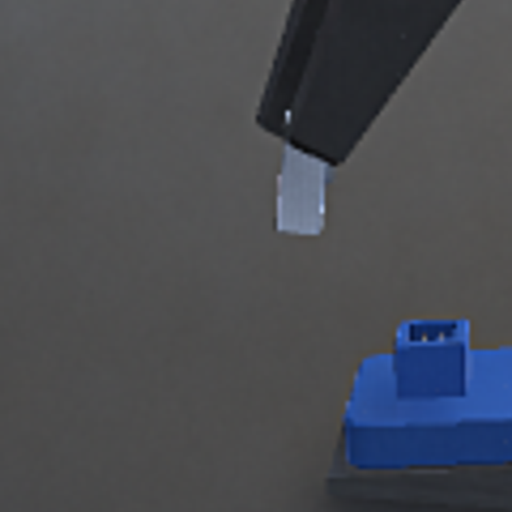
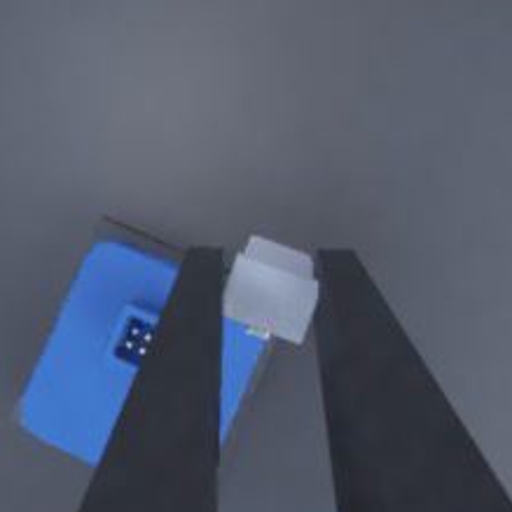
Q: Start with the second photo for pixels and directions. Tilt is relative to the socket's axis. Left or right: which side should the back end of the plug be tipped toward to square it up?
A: Right
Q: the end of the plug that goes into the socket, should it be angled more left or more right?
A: left
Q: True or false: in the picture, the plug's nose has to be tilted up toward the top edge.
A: False
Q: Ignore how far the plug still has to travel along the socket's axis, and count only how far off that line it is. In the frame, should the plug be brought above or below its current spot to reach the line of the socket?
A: Below
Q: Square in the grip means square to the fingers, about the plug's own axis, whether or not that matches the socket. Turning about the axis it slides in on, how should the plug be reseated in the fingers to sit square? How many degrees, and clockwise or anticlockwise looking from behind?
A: 18.4 degrees anticlockwise
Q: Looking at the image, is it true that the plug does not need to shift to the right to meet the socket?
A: Yes
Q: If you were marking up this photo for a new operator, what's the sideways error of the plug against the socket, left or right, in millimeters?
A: Right, 25.4 mm
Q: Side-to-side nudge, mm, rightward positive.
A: -25.4 mm
